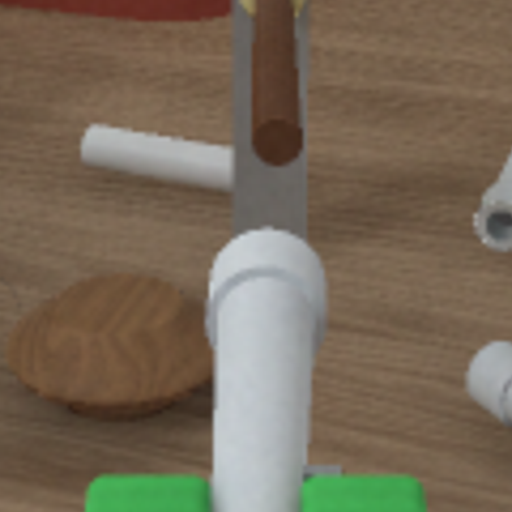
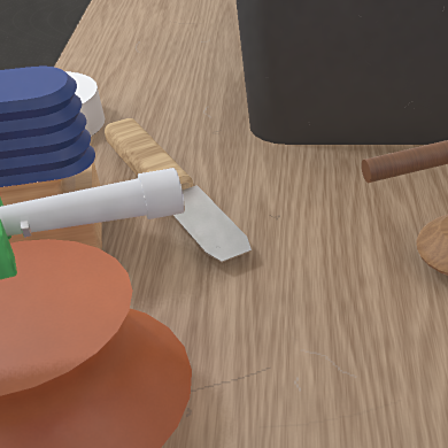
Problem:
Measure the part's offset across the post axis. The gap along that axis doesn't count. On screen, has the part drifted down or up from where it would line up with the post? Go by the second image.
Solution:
Up
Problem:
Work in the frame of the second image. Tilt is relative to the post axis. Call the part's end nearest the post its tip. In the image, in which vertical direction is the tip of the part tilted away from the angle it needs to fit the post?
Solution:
Down
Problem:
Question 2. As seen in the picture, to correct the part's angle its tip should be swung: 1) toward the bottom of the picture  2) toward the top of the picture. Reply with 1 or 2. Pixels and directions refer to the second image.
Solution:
2
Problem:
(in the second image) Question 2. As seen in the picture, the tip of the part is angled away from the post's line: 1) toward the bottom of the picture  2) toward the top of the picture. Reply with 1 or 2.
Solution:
1
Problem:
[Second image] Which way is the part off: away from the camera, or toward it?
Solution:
toward
